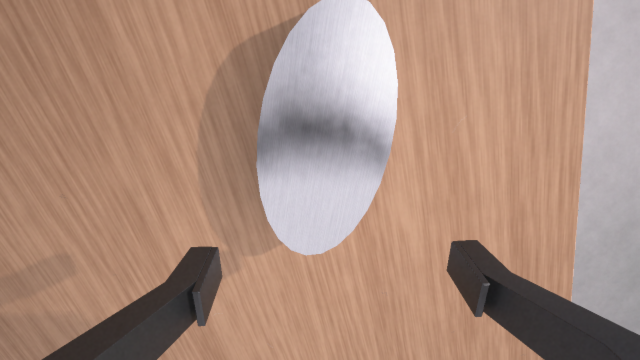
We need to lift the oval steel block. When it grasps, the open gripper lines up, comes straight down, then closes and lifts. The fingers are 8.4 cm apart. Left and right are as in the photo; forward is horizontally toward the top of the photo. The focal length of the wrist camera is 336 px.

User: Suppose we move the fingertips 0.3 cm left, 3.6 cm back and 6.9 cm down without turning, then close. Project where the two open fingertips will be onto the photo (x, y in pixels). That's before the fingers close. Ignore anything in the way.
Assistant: [249, 241] and [390, 238]

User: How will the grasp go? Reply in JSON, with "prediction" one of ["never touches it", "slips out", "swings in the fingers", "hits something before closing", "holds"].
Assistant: {"prediction": "slips out"}
